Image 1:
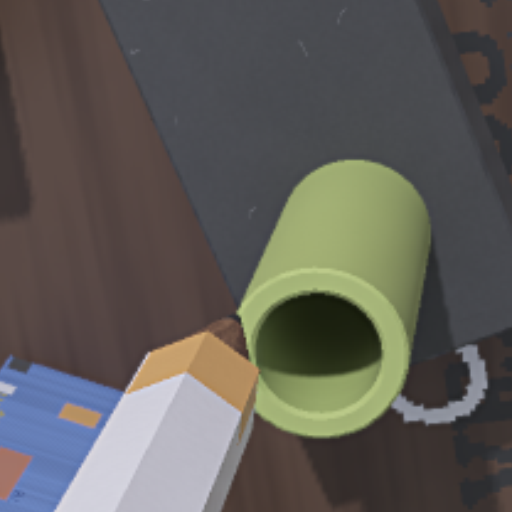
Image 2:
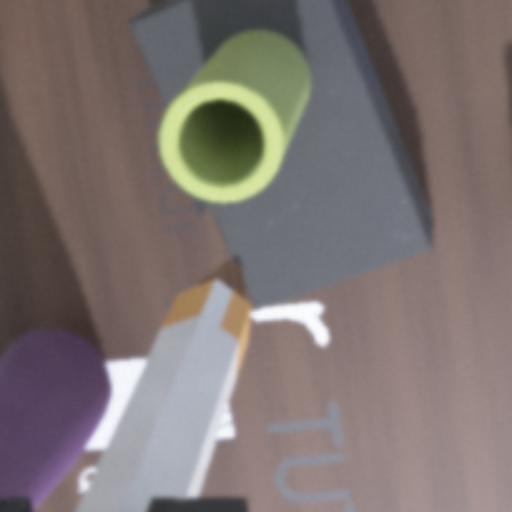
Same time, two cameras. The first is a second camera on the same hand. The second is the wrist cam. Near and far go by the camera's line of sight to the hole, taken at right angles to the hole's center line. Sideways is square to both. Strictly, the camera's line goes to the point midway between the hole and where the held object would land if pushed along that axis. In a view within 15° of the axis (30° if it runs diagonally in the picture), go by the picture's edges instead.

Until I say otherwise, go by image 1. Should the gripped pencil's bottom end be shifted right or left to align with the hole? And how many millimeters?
right, 8.9 mm
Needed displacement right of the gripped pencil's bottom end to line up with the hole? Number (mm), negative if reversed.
8.9
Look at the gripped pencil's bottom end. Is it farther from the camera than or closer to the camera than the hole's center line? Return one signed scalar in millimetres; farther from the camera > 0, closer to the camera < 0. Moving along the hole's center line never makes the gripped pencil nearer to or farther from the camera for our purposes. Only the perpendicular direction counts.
-8.7
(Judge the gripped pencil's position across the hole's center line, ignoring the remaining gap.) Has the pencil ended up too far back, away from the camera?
No
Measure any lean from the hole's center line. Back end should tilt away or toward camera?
away
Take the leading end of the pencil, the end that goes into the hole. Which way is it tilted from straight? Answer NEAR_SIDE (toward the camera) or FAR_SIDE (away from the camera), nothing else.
FAR_SIDE
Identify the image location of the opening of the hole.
(318, 355)
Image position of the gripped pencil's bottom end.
(235, 318)
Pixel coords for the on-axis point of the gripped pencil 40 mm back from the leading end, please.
(159, 476)
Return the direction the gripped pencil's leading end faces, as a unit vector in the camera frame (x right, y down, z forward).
[-0.02, -0.26, 0.96]
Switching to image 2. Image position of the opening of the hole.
(220, 142)
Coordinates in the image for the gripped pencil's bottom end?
(237, 258)
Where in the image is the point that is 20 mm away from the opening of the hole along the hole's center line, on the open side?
(197, 177)
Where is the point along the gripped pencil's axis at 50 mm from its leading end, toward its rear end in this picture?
(168, 430)
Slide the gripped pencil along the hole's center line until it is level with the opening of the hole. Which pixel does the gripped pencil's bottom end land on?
(256, 213)
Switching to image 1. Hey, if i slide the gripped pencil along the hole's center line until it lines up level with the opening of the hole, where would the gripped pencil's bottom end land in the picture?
(264, 252)
